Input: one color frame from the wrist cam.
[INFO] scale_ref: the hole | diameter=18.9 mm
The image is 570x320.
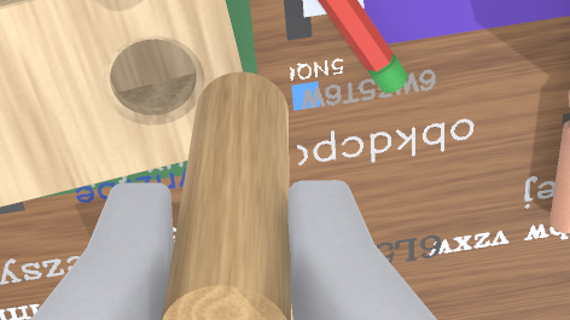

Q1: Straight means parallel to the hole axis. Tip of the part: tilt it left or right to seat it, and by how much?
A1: Left by 8.5°

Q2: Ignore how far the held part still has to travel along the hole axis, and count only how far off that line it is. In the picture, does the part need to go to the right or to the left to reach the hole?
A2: It needs to go to the left.

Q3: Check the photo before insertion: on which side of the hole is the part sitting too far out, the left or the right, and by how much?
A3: The right, 17.3 mm

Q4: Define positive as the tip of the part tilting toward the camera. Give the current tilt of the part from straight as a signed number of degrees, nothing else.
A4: -3.7

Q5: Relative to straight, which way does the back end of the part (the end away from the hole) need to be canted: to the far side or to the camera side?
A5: Far side

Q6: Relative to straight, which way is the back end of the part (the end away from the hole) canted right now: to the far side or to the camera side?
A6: Camera side
